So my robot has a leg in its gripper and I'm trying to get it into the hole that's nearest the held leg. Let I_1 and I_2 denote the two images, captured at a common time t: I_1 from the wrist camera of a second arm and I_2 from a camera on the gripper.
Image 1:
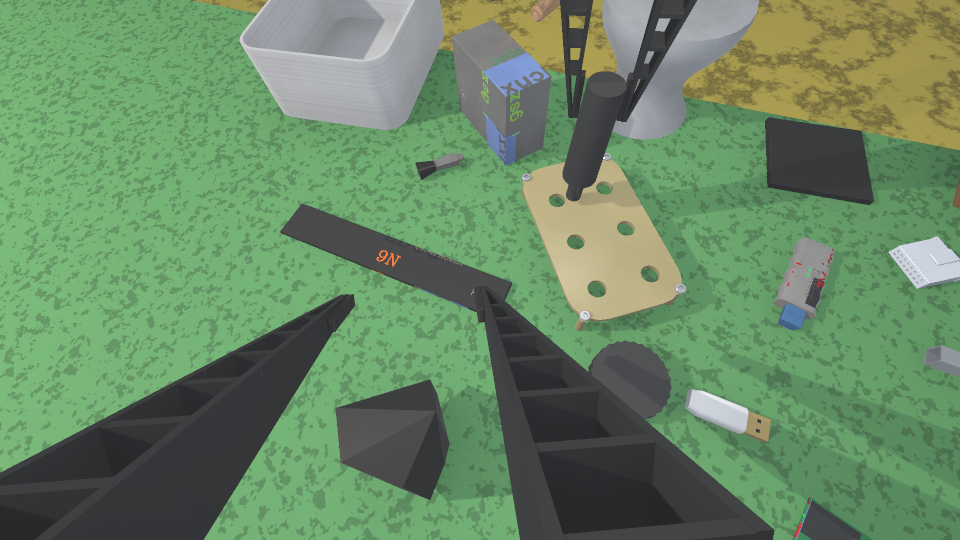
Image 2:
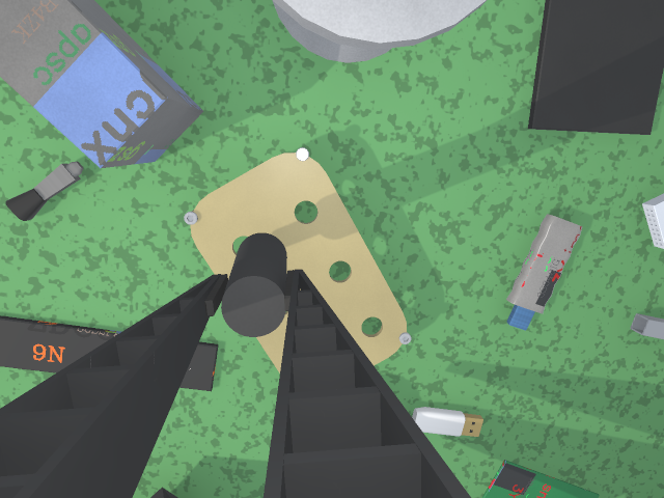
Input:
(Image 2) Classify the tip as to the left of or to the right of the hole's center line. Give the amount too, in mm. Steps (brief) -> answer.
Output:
Tip at [263, 247], hole at [244, 247]
Gap along the axis ≈ 5.9 mm
Pushed straight in, it lands at [264, 244]
Its miss has a component of 20.5 px right
Scale that way ≈ 2.11 px/mm
Offset = 20.5 / 2.11 = 9.7 mm
Final answer: 9.7 mm right

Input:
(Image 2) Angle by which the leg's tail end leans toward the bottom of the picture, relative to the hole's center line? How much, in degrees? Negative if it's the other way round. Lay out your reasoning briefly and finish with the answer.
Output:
Tip at [263, 247]
50 mm back along its center line: [259, 275]
If it were straight, that would be at [254, 278]
The difference has a component of 2.7 px toward the top of the picture
At about 2.68 px/mm, that's 2.7 / 2.68 = 1.0 mm
Its tail end leans asin(1.0 / 50) = 1° that way, so its tip points toward the bottom of the picture
Final answer: -1

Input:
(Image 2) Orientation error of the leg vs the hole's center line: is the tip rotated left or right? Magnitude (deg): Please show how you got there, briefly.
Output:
Tip at [263, 247]
50 mm back along its center line: [259, 275]
If it were straight, that would be at [254, 278]
The difference has a component of 4.4 px right
At about 2.82 px/mm, that's 4.4 / 2.82 = 1.6 mm
Its tail end leans asin(1.6 / 50) = 2° that way, so its tip points left
Final answer: 2° left

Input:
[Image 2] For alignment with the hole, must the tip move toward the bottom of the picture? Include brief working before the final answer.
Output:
Tip at [263, 247], hole at [244, 247]
Gap along the axis ≈ 5.9 mm
Pushed straight in, it lands at [264, 244]
Its miss has a component of 2.4 px toward the top of the picture
Scale that way ≈ 2.04 px/mm
Offset = 2.4 / 2.04 = 1.2 mm
Final answer: yes
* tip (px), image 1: [573, 195]
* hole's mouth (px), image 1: [557, 200]
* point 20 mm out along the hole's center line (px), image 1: [560, 181]
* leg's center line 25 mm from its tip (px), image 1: [581, 169]
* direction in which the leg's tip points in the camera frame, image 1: [0.02, 0.46, 0.89]
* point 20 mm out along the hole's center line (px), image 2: [239, 257]
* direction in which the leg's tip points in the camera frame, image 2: [-0.12, -0.21, 0.97]
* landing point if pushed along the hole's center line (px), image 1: [571, 201]
